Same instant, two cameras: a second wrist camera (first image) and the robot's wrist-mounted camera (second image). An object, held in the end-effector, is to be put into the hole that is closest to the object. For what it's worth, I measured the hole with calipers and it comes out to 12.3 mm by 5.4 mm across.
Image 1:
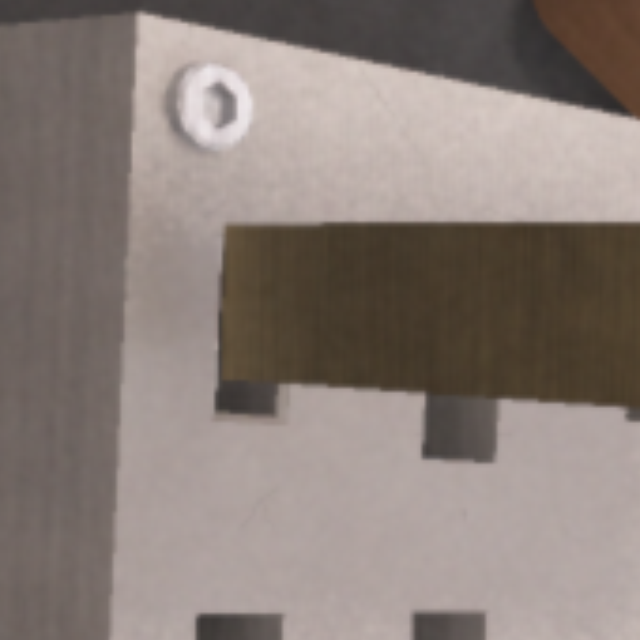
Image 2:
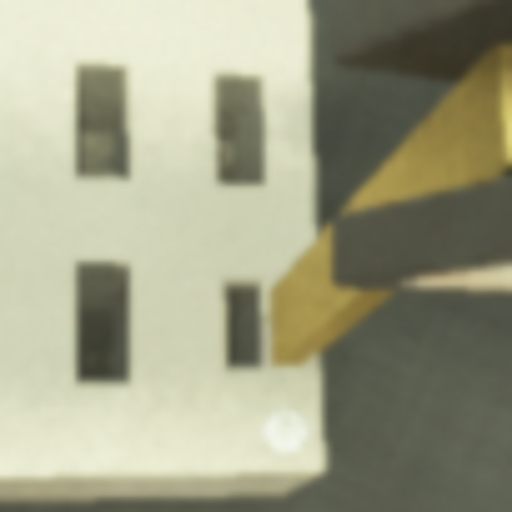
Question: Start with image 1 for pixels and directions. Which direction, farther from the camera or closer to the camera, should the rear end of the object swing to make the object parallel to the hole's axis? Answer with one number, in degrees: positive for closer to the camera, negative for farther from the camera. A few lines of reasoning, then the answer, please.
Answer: If it were straight, the object would be seen about 35° from end-on
It's seen about 32° from end-on
Its rear end leans 35 - 32 = 3° closer to the camera, so its leading end points farther from the camera
So: -3
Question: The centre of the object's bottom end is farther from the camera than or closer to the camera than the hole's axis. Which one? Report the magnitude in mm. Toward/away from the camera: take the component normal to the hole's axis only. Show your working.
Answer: Image 1: leading end at (242, 303), hole at (254, 331)
Image 2: leading end at (282, 330), hole at (244, 325)
Let g be the gap along the axis, d the offset away from image 1's camera, and s the offset downward in image 1
s ≈ -2.0 mm
In image 1 it looks -0.9 mm out along the axis: 0.57 g + 0.82 d + 0.01 s = -0.9
In image 2 it looks 2.6 mm out along the axis: 0.29 g - 0.63 d + 0.72 s = 2.6
Solving: g = 4.6 mm, d = -4.3 mm
So: closer, 4.3 mm
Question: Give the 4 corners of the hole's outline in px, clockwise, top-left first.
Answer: (227, 242), (289, 250), (281, 417), (219, 413)
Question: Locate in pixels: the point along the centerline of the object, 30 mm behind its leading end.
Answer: (510, 312)
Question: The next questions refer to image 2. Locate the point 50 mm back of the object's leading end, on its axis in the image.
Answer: (395, 225)
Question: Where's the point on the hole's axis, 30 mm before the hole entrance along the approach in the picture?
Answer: (288, 269)
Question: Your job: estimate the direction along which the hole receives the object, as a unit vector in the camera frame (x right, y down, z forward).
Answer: [-0.30, 0.22, 0.93]
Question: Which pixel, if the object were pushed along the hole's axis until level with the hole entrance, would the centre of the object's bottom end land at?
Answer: (275, 337)
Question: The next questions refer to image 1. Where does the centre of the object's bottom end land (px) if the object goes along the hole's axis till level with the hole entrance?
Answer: (203, 301)
